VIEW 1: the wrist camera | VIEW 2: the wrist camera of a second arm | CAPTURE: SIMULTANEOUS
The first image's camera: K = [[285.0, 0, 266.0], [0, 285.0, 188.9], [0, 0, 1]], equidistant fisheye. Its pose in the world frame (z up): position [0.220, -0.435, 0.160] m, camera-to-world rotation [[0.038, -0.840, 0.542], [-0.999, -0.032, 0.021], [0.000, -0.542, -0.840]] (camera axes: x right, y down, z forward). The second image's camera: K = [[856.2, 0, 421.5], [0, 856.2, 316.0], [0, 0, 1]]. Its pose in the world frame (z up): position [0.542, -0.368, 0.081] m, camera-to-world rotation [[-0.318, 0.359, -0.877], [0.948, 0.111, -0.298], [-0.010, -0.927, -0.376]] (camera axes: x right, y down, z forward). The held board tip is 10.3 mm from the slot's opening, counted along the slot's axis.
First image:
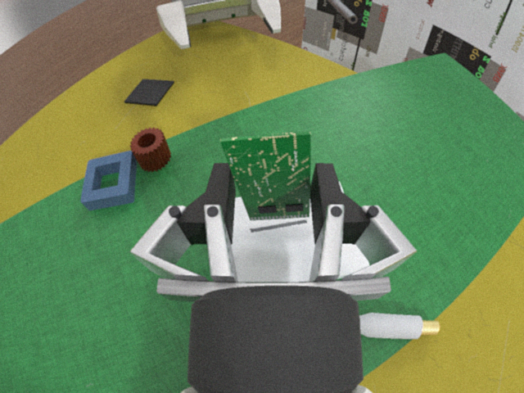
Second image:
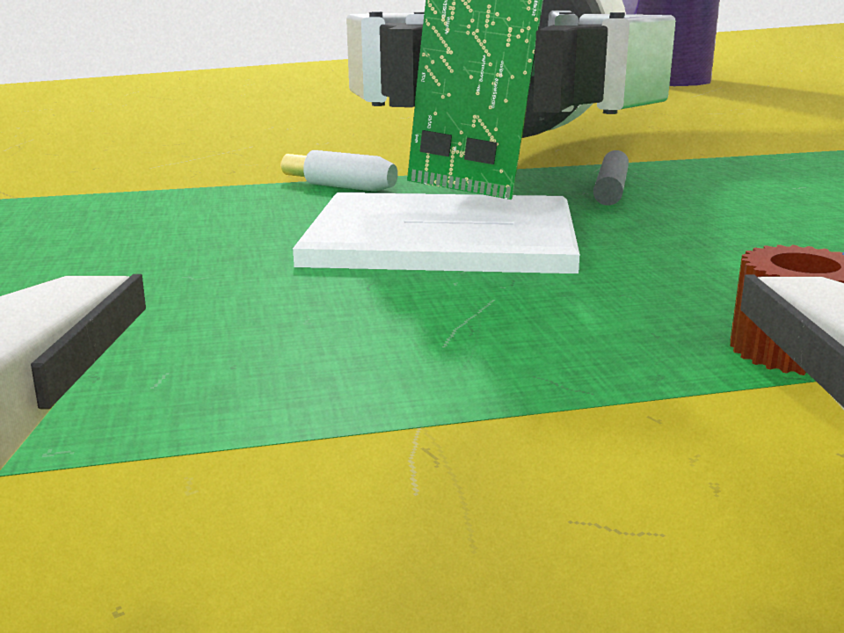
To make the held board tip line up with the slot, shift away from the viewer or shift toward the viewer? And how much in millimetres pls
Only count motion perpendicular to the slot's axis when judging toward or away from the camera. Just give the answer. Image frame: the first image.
0.0 mm

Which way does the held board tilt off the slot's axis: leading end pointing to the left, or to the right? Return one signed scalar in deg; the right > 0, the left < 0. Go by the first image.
7

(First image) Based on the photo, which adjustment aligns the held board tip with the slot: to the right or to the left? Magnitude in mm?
0.0 mm

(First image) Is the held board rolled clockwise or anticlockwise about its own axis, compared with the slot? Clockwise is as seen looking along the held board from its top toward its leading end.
clockwise

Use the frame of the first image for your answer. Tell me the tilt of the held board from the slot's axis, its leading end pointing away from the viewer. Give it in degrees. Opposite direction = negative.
1
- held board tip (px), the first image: (279, 218)
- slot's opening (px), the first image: (278, 225)
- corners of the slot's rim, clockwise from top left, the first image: (250, 229), (306, 219), (307, 222), (250, 232)
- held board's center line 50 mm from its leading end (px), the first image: (269, 163)
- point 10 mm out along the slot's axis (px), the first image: (279, 218)
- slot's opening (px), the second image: (458, 222)
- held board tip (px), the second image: (459, 189)
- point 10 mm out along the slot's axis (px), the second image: (459, 191)
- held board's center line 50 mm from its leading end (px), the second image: (480, 19)
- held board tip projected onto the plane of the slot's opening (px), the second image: (458, 222)
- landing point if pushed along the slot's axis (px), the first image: (278, 225)
